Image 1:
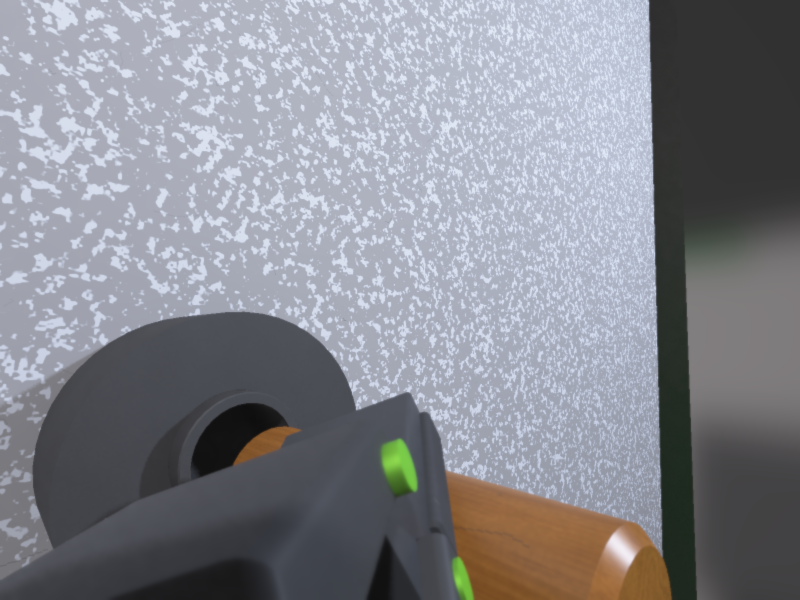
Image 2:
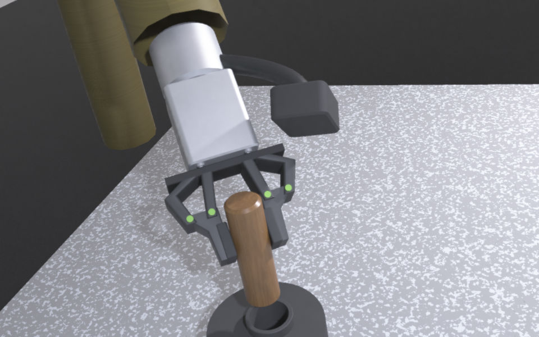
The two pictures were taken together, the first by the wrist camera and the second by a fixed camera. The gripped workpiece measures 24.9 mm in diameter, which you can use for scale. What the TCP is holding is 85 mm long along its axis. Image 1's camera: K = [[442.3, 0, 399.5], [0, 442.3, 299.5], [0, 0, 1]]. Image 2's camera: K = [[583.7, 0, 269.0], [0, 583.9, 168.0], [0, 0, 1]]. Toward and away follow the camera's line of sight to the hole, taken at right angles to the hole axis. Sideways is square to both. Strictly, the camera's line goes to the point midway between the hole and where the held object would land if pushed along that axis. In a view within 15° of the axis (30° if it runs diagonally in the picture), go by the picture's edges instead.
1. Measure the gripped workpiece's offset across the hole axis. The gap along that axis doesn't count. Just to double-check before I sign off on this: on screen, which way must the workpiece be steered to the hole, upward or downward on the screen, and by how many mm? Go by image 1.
Upward, 2 mm
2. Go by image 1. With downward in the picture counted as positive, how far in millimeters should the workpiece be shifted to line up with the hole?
-2 mm
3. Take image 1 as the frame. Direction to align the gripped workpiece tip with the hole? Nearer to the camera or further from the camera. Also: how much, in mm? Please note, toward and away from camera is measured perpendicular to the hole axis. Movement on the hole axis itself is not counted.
0 mm
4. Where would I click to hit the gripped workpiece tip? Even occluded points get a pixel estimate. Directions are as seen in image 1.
(273, 476)
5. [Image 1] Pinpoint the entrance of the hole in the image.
(246, 456)
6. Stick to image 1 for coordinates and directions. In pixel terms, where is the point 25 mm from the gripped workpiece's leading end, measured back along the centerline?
(331, 503)
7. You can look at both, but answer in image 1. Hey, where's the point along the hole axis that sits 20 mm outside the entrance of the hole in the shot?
(281, 472)
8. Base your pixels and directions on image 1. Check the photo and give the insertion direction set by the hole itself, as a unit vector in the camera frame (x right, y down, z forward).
[-0.69, 0.06, 0.72]
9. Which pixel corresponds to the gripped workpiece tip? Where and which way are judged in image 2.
(263, 296)
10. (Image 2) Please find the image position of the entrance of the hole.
(268, 314)
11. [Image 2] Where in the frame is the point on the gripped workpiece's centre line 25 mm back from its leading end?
(257, 270)
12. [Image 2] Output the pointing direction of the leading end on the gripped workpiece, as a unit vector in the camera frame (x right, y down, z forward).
[0.16, 0.84, 0.52]
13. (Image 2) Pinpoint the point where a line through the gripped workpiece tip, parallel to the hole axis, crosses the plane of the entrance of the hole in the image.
(267, 313)
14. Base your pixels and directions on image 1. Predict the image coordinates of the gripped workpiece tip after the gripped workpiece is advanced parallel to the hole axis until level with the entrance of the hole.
(242, 462)
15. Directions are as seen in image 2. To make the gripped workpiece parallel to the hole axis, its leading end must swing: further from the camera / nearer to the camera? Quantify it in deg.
0°
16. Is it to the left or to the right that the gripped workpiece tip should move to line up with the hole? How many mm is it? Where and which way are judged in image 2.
Right, 1 mm
